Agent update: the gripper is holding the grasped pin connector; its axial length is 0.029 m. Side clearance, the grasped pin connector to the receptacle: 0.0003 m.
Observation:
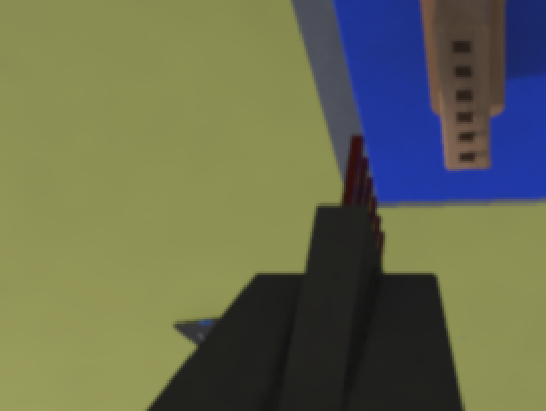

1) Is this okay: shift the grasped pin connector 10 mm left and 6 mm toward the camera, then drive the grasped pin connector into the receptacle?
Not yet. That move goes the wrong way. Move the grasped pin connector 10 mm right and 6 mm toward the camera. Then guide it straight in.
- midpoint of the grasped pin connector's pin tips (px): [370, 189]
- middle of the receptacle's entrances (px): [464, 107]
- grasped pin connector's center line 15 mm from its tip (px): [353, 320]
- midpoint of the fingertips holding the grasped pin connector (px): [353, 311]
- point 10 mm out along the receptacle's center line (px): [464, 183]
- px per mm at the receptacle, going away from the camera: 6.2
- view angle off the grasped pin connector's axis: 55°
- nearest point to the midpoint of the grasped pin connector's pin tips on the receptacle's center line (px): [464, 157]
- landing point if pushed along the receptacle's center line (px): [375, 140]
